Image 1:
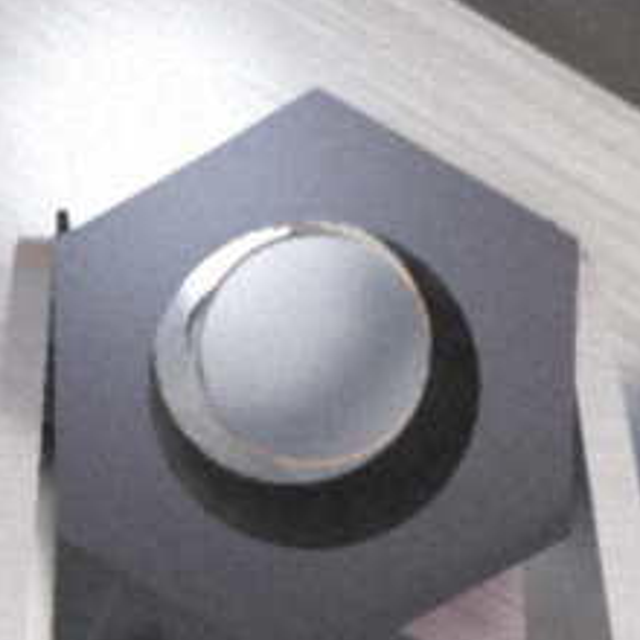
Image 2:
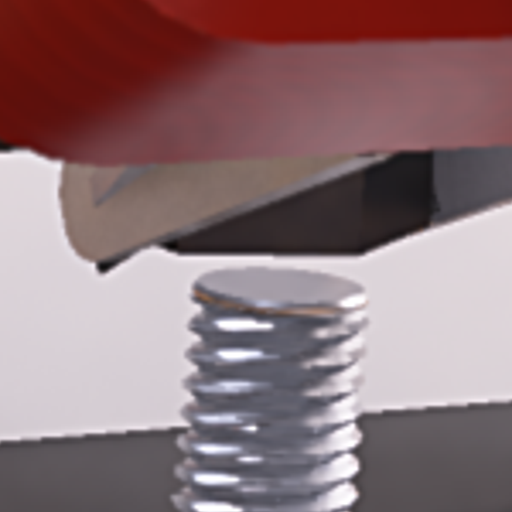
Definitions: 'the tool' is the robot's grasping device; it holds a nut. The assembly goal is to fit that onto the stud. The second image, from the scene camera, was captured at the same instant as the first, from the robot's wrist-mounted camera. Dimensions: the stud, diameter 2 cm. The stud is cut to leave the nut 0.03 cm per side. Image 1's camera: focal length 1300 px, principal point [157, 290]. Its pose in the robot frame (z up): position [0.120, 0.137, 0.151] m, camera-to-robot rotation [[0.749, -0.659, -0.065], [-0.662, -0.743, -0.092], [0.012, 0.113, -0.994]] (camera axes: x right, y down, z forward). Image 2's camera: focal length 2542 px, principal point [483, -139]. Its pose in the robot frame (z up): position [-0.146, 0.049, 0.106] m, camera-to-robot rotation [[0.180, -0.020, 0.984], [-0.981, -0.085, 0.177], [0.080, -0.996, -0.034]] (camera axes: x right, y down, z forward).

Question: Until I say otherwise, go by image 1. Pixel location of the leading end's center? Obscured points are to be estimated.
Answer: [291, 348]
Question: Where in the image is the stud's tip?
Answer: [315, 350]
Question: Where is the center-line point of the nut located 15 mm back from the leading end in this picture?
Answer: [310, 382]
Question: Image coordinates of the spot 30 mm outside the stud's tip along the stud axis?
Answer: [385, 434]
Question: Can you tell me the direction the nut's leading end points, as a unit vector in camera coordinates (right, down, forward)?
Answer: [0.02, -0.10, 0.99]
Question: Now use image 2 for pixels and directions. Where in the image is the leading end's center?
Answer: [260, 226]
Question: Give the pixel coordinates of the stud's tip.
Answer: [281, 284]
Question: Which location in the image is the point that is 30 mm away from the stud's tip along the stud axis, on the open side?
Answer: [302, 8]
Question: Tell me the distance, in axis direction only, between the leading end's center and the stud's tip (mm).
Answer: 6.2 mm
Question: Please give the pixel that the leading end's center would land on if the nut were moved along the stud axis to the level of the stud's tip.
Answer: [255, 283]
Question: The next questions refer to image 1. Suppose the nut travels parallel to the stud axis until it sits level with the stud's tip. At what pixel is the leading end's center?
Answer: [282, 336]
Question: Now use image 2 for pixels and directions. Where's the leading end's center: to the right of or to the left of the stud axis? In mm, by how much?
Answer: Left, 2.8 mm
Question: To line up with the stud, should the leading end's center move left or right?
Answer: Right
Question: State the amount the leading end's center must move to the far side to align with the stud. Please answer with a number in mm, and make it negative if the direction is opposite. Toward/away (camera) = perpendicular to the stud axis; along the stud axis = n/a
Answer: 0.5
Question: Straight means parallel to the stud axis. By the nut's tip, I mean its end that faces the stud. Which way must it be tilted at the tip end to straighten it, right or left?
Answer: left
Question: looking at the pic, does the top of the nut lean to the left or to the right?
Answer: left
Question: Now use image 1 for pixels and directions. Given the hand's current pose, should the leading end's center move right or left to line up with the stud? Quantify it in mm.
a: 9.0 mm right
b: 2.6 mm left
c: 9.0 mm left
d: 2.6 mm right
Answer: d
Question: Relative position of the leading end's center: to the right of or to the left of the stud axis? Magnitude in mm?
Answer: Left, 2.6 mm
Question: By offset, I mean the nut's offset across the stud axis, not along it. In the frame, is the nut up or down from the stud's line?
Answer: It's up from the line in the frame.
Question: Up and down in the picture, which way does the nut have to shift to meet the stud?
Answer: Down
